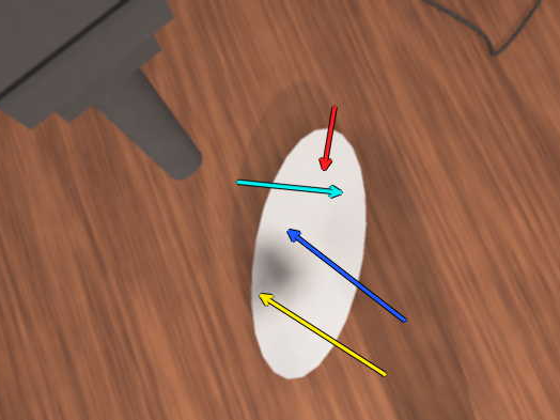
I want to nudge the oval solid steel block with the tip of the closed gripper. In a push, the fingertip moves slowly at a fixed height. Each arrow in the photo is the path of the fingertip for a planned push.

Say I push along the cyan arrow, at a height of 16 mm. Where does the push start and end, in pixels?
From [238, 182] to [339, 192]

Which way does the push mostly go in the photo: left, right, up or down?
right

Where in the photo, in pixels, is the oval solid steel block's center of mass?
[309, 250]

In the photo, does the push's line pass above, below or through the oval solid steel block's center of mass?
Above it

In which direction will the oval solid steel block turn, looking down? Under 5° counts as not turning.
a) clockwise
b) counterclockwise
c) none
a
